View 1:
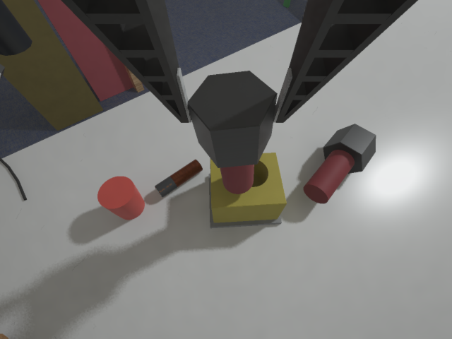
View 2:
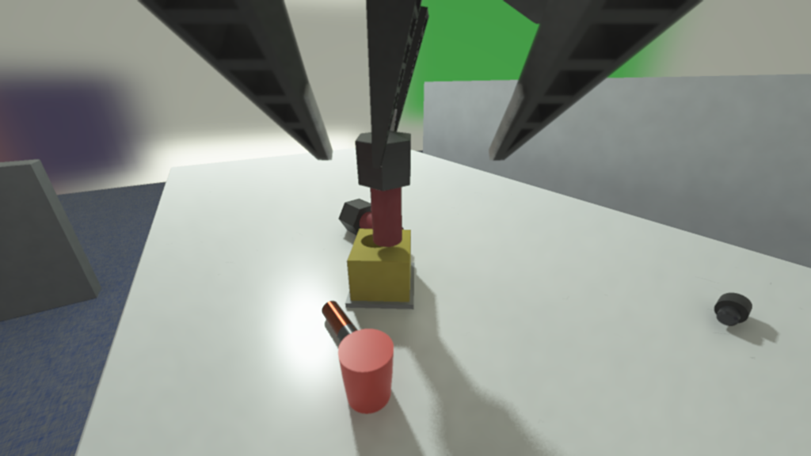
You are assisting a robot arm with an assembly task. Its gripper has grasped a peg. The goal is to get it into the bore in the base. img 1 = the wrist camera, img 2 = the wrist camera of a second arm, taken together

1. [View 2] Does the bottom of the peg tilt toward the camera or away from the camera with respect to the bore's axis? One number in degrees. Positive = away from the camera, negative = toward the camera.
5
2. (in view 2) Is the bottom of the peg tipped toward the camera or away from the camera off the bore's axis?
Away
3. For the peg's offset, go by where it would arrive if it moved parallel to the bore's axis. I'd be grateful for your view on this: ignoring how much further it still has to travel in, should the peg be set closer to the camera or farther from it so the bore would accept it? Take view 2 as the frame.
farther
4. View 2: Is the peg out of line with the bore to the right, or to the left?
right
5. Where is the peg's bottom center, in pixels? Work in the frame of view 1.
(237, 180)
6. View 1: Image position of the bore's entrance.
(252, 172)
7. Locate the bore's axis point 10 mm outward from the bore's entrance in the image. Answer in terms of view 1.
(253, 166)
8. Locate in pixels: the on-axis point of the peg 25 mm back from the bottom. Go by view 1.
(236, 163)
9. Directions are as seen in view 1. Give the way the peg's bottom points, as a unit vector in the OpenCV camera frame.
[0.08, 0.50, 0.86]
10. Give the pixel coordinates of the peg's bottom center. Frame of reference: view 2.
(387, 239)
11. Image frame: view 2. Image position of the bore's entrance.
(376, 240)
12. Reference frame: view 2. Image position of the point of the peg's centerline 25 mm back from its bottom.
(386, 212)
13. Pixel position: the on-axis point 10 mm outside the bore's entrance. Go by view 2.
(376, 230)
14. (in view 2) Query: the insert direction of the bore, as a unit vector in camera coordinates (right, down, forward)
[0.00, 0.91, 0.41]
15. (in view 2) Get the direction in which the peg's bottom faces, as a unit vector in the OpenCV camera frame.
[0.01, 0.88, 0.48]
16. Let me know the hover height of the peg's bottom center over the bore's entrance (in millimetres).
8.3
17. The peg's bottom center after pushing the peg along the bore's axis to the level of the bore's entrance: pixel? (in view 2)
(387, 247)
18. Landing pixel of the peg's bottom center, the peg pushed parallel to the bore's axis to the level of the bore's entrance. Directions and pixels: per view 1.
(237, 184)
